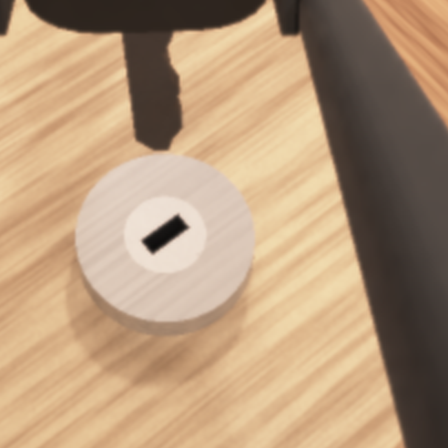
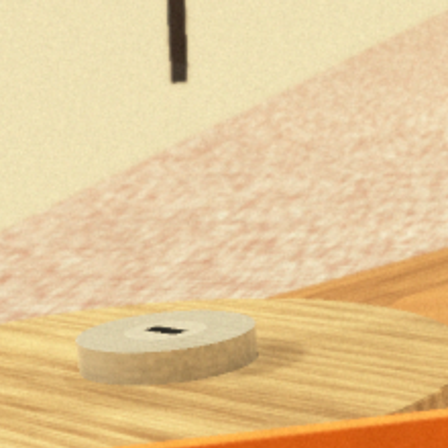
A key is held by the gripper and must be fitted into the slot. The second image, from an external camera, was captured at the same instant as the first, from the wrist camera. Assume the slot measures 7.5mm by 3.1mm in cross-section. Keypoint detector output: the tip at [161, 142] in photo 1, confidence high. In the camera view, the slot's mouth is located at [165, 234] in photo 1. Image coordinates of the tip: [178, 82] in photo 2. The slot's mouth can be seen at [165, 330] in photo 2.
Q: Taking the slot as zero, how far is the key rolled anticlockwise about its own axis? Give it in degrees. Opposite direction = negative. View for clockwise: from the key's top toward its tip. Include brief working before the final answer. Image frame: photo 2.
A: Across its tip, its midline runs from [171, 82] to [186, 81]
Matched to the slot, that would run from [173, 83] to [184, 81]
So it's rolled about 37° clockwise
Answer: -37
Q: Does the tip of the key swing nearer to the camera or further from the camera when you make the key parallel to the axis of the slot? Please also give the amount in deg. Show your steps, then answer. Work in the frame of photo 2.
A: If it were straight, the key would be seen about 85° from end-on
It's seen about 82° from end-on
Its top leans 85 - 82 = 3° nearer to the camera, so its tip points further from the camera
Answer: Nearer, 3 deg
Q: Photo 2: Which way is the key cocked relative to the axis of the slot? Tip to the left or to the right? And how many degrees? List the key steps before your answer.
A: Tip at [178, 82]
10 mm back along its center line: [176, 13]
If it were straight, that would be at [172, 13]
The difference has a component of 3.9 px to the right
At about 6.8 px/mm, that's 3.9 / 6.8 = 0.6 mm
Its top leans asin(0.6 / 10) = 3° that way, so its tip points to the left
Answer: Left, 3 deg
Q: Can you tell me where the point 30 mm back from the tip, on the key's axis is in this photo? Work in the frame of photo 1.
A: [149, 22]
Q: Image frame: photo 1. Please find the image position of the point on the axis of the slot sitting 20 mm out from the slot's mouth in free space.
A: [165, 169]
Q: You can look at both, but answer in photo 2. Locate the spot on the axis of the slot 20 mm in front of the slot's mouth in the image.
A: [152, 201]
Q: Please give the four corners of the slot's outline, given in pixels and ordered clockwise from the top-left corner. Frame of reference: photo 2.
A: [142, 330], [157, 326], [189, 330], [174, 335]
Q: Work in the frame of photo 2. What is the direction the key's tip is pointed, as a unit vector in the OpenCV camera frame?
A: [0.03, 0.94, 0.33]
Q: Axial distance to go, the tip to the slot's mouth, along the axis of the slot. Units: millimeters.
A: 37.2 mm
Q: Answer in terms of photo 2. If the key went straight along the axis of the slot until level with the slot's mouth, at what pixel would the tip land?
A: [202, 327]
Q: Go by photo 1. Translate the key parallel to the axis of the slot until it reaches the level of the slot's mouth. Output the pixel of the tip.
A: [161, 269]
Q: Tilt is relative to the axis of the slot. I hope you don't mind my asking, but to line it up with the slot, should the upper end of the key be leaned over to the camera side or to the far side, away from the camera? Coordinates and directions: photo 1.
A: Far side
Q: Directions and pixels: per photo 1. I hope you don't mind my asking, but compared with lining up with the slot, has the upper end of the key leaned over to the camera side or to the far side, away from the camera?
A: Camera side
